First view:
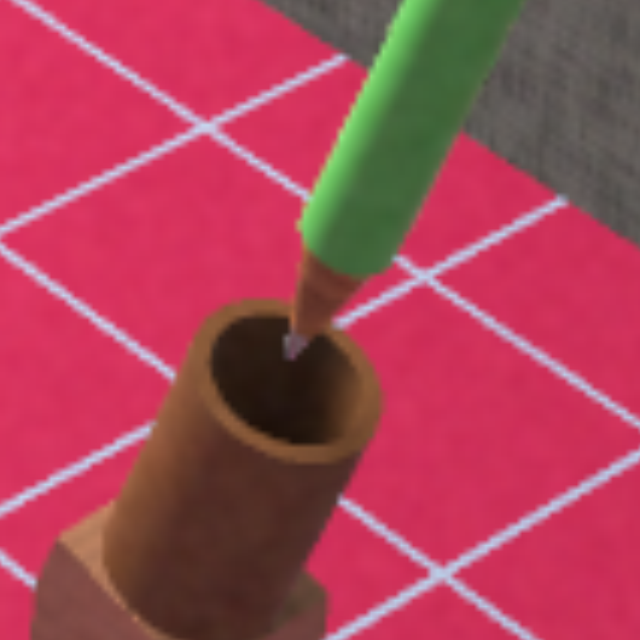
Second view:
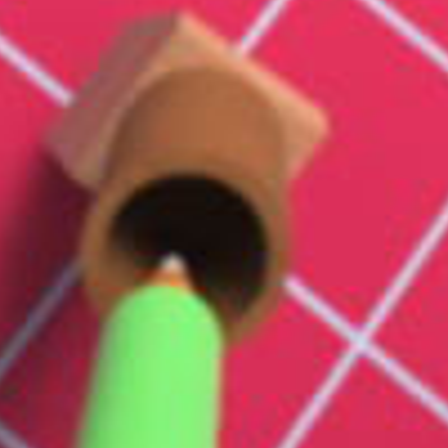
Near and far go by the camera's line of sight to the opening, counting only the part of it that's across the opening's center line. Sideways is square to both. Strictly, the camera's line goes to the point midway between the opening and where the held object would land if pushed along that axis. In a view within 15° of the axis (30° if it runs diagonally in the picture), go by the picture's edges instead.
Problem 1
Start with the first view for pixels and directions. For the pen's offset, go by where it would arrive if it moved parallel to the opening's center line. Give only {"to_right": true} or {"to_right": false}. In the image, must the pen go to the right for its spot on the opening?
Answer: {"to_right": true}
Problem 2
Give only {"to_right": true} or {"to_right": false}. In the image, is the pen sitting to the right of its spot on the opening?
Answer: {"to_right": false}
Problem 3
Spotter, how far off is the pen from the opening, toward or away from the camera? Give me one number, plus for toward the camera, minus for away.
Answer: +1.1 mm
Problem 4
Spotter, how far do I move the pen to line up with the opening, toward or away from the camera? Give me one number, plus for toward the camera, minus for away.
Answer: -1.1 mm
